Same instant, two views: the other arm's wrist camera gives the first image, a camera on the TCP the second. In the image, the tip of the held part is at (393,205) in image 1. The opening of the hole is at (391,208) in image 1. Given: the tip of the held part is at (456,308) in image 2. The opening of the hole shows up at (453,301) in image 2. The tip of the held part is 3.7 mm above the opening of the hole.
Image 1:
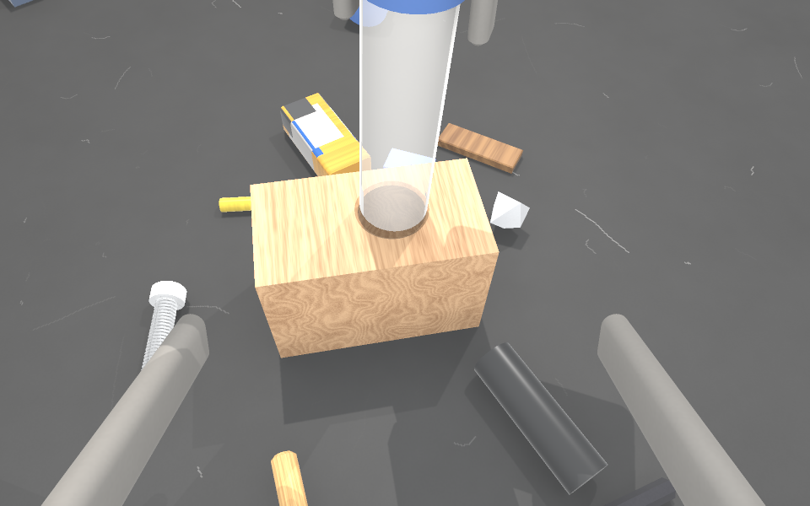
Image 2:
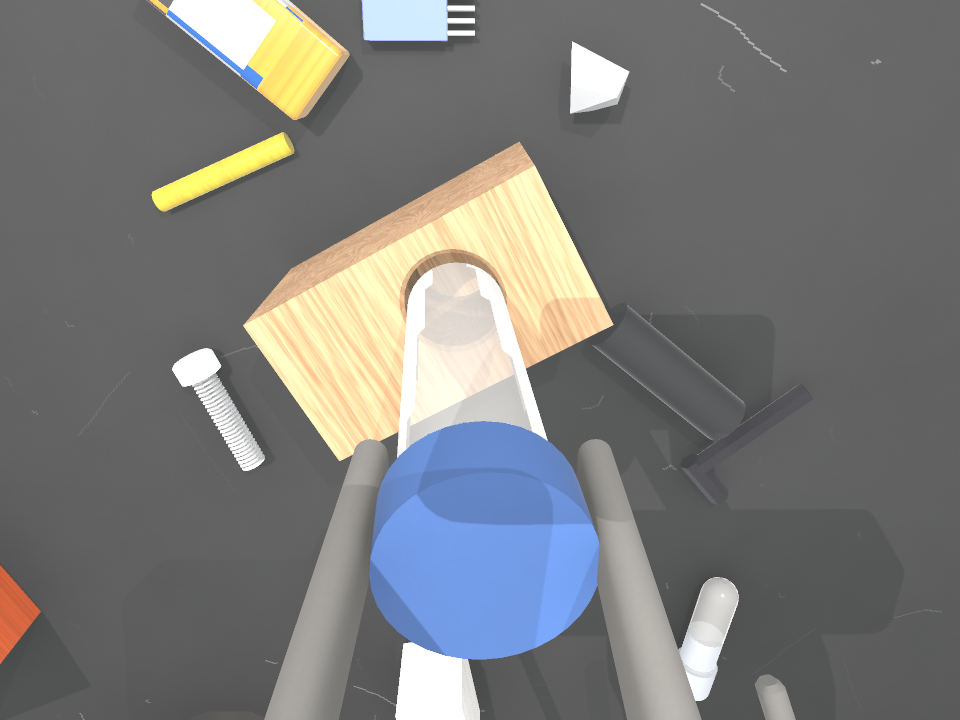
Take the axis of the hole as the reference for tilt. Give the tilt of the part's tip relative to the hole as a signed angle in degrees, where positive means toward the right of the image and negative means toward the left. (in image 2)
-3°

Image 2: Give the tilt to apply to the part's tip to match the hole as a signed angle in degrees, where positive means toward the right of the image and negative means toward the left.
+3°

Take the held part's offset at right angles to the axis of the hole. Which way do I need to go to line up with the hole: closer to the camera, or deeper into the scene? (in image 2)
Closer to the camera.

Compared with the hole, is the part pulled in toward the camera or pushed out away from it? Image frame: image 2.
Pushed out

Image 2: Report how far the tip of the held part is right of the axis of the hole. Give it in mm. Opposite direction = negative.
1

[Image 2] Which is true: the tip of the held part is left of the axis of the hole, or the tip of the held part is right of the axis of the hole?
right

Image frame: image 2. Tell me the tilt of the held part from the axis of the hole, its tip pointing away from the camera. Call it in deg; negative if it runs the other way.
-1
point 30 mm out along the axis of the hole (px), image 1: (392,156)
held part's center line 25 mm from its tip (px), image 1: (396,162)
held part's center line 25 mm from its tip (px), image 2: (460,342)
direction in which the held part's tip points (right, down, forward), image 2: [-0.07, -0.41, 0.91]
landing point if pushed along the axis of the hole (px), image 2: (456,304)
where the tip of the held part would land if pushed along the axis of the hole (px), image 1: (393,210)

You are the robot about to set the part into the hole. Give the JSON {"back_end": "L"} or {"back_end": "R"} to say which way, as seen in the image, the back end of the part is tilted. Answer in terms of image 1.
{"back_end": "R"}

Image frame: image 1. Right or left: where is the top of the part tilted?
right
